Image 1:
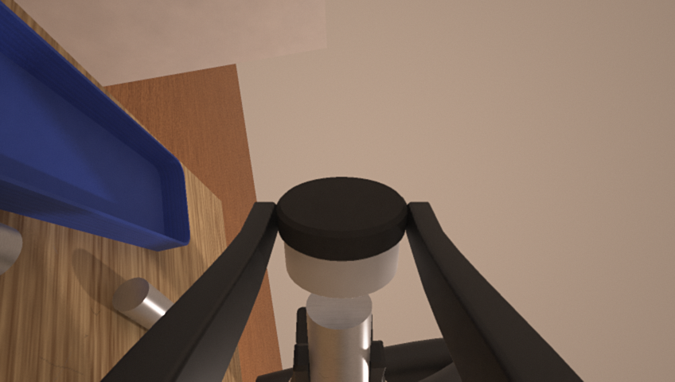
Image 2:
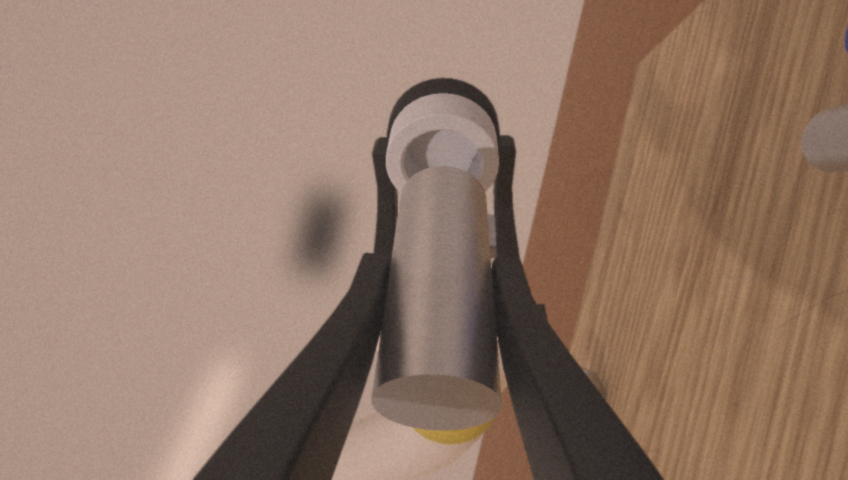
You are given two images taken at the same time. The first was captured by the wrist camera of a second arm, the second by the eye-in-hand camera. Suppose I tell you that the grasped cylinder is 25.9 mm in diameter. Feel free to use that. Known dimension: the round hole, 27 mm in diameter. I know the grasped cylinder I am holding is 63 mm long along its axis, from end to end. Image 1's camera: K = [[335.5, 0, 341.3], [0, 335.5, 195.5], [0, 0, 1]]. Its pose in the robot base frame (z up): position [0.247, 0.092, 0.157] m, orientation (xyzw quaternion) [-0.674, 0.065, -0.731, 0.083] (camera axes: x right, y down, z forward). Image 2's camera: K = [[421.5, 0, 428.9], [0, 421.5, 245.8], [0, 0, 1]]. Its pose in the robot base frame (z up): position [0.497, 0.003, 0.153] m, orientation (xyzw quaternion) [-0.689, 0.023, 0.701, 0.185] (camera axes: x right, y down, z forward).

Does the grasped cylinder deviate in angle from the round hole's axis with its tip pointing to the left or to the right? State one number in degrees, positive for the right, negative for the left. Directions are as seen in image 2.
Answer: 0

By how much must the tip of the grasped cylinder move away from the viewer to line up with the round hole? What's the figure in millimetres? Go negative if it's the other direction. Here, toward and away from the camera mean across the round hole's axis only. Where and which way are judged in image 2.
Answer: +3.4

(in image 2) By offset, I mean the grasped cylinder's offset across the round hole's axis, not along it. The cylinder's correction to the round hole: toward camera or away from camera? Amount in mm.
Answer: Away from camera, 3.4 mm.
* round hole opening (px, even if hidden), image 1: (341, 260)
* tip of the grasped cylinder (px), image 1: (339, 303)
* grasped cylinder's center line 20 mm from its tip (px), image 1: (339, 340)
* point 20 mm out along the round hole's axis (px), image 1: (341, 303)
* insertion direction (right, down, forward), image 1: [0.00, -0.91, -0.43]
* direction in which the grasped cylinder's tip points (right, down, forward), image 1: [0.00, -0.91, -0.43]
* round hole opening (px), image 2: (442, 166)
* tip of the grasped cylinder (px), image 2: (443, 201)
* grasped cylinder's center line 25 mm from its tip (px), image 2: (441, 263)
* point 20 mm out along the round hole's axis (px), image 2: (440, 203)
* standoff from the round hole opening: 23.0 mm
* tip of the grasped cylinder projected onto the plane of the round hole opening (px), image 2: (444, 158)
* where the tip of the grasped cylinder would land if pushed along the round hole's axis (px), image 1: (338, 255)
